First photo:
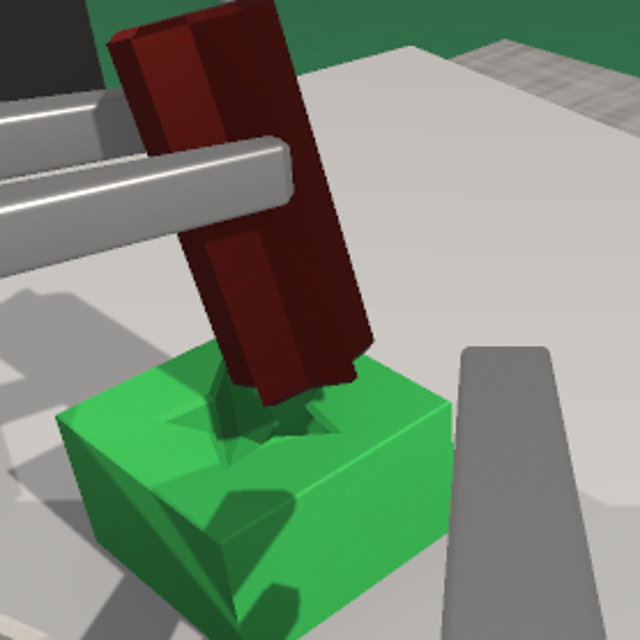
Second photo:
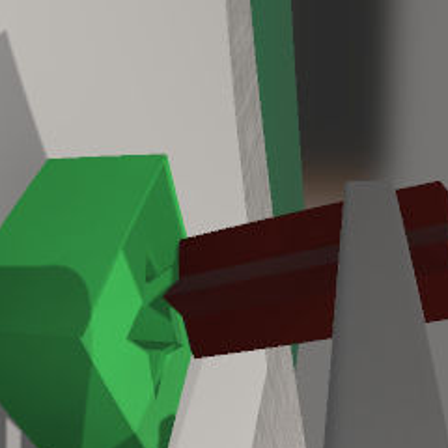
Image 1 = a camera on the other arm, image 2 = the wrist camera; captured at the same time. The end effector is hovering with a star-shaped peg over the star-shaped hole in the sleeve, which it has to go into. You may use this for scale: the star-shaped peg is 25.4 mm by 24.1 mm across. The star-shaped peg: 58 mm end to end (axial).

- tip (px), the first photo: (308, 376)
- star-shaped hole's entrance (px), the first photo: (254, 407)
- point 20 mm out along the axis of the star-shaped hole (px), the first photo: (235, 304)
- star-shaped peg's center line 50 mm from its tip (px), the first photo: (205, 69)
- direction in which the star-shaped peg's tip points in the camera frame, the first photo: [0.22, 0.86, 0.47]
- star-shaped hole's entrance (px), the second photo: (160, 317)
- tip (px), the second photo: (191, 300)
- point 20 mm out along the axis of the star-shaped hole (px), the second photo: (255, 321)
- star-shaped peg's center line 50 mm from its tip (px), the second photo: (420, 256)
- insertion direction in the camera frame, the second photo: [-1.00, -0.03, 0.03]
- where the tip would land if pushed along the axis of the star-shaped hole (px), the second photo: (175, 299)
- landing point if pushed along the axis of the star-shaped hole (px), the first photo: (310, 395)
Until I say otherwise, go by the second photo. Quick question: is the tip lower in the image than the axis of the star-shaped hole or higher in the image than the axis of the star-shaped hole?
higher
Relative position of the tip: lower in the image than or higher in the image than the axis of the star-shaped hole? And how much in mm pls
higher, 3.8 mm
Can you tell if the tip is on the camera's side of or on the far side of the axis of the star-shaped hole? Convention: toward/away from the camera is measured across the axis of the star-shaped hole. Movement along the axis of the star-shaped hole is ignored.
far side
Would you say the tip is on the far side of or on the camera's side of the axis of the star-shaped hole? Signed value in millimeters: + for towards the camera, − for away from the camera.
-8.9
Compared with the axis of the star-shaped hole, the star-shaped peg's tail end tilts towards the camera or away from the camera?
towards
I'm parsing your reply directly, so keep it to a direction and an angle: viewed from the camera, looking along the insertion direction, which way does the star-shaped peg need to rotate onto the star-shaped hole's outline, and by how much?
counterclockwise 15°
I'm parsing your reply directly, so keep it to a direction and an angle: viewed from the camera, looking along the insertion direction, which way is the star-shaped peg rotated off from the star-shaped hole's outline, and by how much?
clockwise 15°
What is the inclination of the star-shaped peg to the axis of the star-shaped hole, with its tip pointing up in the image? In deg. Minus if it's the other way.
-11
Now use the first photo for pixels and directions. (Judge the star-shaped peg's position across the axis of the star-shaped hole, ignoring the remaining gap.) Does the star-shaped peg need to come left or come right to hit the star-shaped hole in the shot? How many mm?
Left, 9.6 mm
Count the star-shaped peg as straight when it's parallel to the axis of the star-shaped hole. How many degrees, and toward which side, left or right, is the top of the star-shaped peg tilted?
10 degrees, left
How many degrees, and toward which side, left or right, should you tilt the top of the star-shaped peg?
10 degrees, right
